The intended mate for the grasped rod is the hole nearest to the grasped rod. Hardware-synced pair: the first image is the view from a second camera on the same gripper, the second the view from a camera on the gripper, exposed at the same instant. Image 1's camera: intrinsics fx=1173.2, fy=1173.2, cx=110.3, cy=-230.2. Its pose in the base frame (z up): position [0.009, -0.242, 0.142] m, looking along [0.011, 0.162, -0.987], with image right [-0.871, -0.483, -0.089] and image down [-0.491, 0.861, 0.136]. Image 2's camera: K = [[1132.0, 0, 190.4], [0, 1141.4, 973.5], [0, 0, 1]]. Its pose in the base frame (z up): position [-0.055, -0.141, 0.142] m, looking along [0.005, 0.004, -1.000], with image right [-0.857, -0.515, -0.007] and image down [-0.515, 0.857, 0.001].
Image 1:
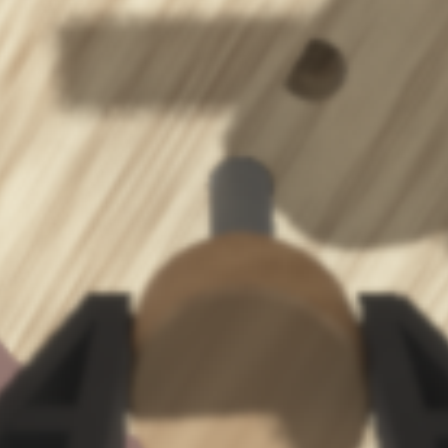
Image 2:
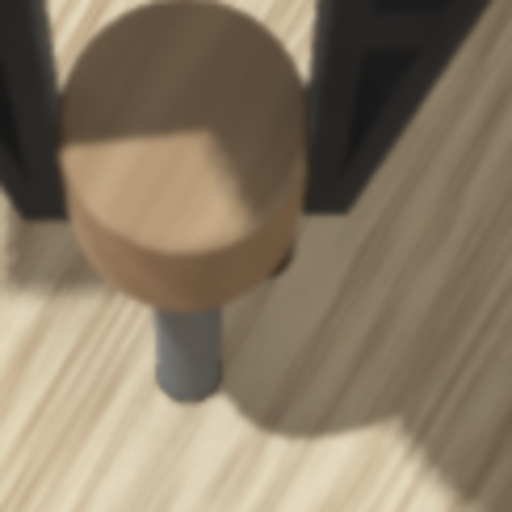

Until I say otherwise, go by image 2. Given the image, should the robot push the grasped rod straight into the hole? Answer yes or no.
Yes. It's lined up and straight, so guide it straight in.
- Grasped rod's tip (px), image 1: (240, 185)
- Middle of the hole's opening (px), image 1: (240, 186)
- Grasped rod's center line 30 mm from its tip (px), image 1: (247, 372)
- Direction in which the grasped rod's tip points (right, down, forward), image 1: [0.09, -0.14, 0.99]
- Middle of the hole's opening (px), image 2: (189, 370)
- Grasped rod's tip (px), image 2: (188, 368)
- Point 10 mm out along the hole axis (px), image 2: (188, 313)
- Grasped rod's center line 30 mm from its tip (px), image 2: (184, 154)
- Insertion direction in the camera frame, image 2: [0.01, 0.00, 1.00]
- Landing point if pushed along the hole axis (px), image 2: (188, 369)
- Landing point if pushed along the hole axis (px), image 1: (240, 185)
